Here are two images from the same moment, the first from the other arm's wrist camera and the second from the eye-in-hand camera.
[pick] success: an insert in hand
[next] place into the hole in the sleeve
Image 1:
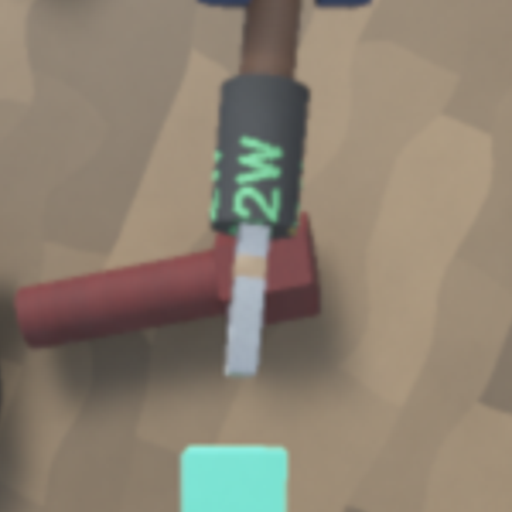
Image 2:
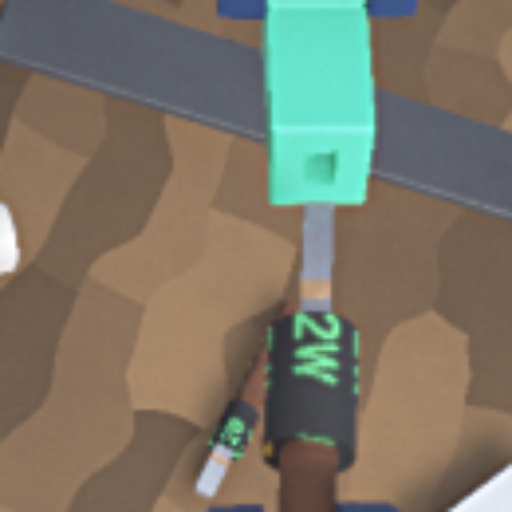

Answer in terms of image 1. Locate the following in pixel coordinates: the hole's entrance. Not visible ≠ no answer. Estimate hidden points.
[232, 449]
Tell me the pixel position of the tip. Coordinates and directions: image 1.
[240, 374]
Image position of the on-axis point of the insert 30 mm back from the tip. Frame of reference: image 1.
[269, 46]
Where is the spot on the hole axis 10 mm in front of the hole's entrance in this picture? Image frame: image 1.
[233, 348]
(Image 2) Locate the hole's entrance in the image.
[319, 169]
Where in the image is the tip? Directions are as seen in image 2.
[318, 213]
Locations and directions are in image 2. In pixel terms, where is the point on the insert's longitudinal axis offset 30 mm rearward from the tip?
[307, 494]
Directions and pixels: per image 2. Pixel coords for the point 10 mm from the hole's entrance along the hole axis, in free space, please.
[324, 254]
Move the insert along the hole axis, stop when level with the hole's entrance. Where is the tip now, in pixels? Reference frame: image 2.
[315, 152]
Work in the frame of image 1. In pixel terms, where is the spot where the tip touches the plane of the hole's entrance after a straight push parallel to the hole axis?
[239, 449]
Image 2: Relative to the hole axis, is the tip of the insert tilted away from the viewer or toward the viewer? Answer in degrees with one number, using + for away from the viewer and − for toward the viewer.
0
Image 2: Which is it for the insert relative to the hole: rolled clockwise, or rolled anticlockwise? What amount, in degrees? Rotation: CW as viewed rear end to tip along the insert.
Can't tell exactly from this view: somewhere between 9 degrees clockwise and 23 degrees anticlockwise. I'd look again from closer, or from another side.
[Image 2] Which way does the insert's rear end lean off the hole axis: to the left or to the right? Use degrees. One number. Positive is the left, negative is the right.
+5
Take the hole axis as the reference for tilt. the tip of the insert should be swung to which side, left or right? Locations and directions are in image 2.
left
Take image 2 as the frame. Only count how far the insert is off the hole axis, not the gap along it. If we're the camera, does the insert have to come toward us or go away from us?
away from us
